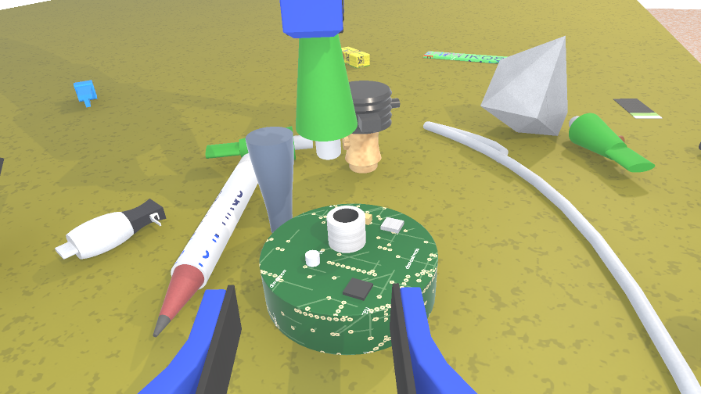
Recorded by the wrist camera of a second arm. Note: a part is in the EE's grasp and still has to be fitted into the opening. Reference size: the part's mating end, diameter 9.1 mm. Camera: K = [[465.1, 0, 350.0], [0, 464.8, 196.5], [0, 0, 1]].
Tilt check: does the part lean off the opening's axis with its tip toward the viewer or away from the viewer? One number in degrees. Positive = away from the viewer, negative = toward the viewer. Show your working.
Tip at [329, 153]
30 mm back along its center line: [322, 77]
If it were straight, that would be at [323, 72]
The difference has a component of 3.4 px toward the viewer
At about 0.88 px/mm, that's 3.4 / 0.88 = 3.9 mm
Its tail end leans asin(3.9 / 30) = 7° that way, so its tip points away from the viewer
Answer: 7

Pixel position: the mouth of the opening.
[345, 215]

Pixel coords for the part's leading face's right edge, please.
[340, 152]

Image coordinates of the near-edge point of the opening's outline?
[346, 222]

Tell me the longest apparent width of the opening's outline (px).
26 px

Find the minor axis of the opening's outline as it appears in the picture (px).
14 px

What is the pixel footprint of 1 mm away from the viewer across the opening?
1.4

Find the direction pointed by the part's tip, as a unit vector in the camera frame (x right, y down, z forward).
[0.04, 0.78, 0.63]

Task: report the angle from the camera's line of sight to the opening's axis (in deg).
57 deg

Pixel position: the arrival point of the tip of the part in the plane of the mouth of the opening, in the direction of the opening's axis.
[333, 215]
